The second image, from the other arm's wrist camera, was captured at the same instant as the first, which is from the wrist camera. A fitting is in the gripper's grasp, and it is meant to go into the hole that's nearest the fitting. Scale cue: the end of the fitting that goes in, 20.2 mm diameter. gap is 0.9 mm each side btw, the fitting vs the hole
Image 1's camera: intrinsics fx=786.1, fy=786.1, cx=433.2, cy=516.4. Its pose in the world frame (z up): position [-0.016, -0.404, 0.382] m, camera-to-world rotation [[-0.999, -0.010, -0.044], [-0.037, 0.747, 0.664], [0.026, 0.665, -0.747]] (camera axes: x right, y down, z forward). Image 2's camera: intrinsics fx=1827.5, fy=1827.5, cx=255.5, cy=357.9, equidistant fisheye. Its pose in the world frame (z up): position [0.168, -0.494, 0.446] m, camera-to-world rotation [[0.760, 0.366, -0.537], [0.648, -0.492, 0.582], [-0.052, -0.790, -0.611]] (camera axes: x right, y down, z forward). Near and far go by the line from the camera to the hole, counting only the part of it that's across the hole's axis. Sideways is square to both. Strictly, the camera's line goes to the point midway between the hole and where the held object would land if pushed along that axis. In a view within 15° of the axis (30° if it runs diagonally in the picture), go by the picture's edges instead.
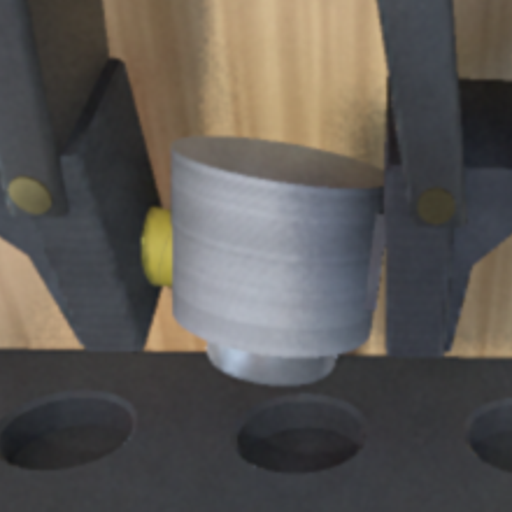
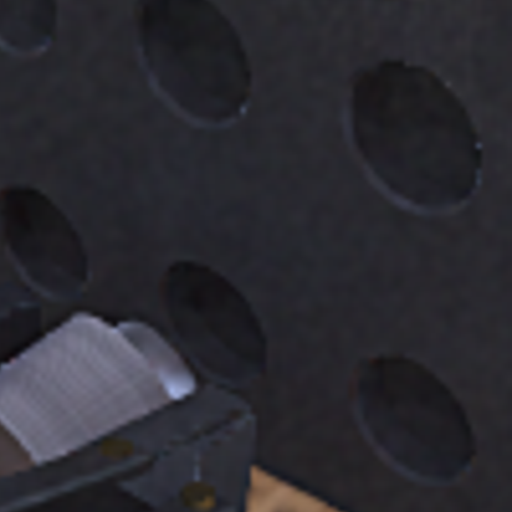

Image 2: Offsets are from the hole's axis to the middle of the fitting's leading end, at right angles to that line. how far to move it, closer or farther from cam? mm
farther, 3.4 mm
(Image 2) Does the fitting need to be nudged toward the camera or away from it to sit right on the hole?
Away from it
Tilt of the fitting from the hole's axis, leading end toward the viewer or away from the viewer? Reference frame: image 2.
Toward
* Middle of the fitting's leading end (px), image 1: (271, 359)
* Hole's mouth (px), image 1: (300, 431)
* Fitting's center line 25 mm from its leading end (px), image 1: (282, 197)
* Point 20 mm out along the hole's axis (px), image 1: (291, 327)
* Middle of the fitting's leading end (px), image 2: (163, 372)
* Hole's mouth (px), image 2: (211, 326)
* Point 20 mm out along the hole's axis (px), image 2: (127, 387)
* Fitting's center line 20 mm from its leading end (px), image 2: (65, 444)
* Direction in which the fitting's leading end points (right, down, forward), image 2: [0.73, -0.55, 0.40]
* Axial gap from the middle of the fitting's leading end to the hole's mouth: 15.0 mm
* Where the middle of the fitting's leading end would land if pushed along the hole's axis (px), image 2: (226, 326)
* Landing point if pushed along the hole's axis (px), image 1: (280, 435)
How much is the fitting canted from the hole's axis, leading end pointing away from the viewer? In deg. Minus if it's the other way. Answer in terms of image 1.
-7
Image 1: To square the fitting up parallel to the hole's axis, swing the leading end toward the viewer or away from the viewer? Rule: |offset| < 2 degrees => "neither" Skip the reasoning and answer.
Away
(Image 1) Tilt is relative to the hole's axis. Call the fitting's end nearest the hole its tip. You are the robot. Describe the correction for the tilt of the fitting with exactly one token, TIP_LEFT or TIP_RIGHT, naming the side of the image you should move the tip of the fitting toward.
TIP_RIGHT
